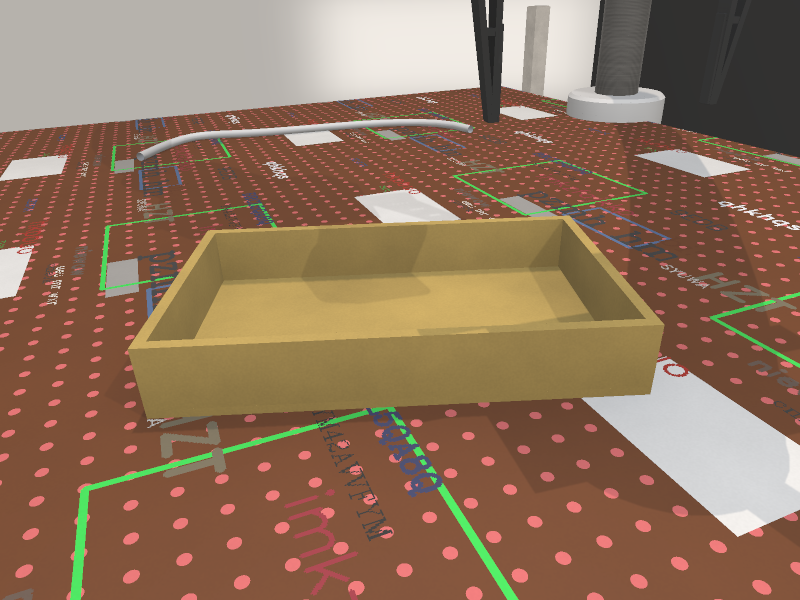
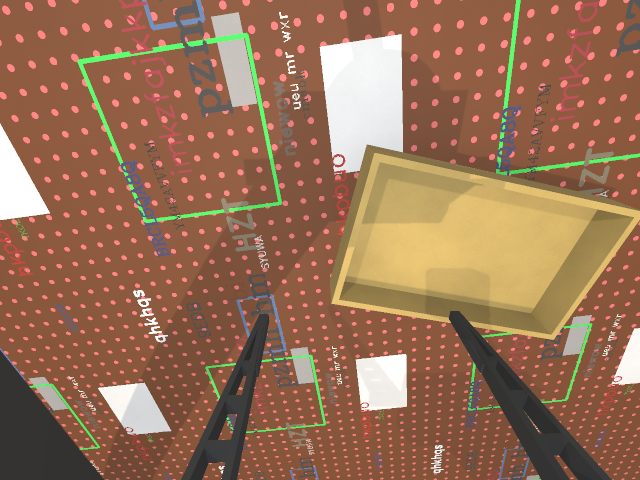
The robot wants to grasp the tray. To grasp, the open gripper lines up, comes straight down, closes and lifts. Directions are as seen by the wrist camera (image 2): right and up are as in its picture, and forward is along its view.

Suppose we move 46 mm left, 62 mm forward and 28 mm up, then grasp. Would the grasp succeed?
No.
